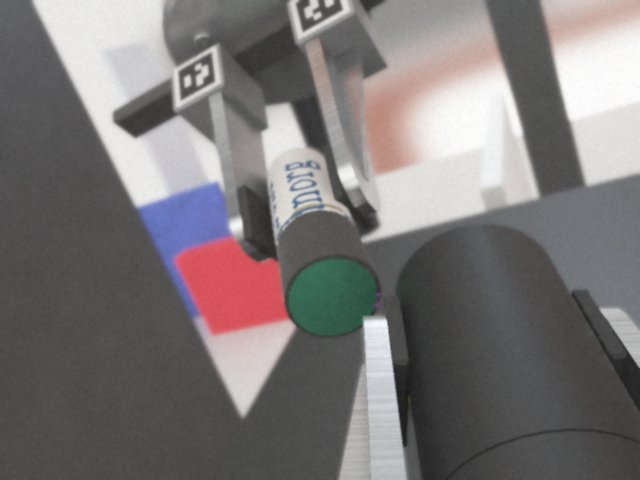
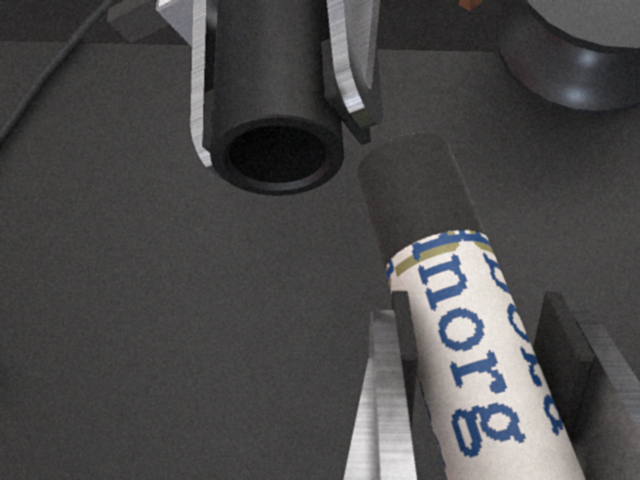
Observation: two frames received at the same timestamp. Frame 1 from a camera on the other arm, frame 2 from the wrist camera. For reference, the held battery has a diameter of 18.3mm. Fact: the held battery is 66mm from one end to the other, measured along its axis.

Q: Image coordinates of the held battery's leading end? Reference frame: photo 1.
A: (333, 298)
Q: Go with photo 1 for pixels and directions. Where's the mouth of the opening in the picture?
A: (474, 291)
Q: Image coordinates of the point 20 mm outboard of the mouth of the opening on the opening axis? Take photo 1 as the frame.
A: (454, 232)
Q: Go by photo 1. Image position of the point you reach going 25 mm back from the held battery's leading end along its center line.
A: (316, 239)
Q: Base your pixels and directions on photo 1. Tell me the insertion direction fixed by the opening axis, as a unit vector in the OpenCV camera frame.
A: [-0.01, 0.51, -0.86]
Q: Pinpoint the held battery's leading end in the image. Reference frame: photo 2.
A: (403, 163)
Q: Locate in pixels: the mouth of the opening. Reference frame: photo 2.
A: (277, 160)
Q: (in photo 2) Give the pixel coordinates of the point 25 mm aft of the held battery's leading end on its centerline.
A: (444, 281)
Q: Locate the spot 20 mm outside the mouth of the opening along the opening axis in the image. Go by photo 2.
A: (279, 247)
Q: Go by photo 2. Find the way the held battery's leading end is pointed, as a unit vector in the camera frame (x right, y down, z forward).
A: [-0.22, -0.85, 0.47]
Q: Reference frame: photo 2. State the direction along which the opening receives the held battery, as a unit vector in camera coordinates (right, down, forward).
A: [-0.05, -0.87, 0.48]
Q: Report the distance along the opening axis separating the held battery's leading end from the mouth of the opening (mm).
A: 7
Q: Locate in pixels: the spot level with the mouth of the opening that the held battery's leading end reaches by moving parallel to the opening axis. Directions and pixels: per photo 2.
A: (399, 135)
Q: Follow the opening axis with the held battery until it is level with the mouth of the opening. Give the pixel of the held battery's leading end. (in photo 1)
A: (333, 320)
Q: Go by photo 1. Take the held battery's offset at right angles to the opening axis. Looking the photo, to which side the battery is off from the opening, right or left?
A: Left
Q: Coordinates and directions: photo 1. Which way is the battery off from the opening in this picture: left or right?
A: left
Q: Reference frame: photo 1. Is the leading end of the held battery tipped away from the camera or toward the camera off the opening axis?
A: toward
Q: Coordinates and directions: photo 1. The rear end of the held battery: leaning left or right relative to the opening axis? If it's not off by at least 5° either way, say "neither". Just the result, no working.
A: left
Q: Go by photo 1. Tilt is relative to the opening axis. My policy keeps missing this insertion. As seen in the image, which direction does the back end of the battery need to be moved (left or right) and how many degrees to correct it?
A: Right, 9 degrees
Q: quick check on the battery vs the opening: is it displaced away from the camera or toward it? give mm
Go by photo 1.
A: away from the camera, 2 mm
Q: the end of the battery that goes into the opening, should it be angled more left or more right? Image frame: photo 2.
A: right
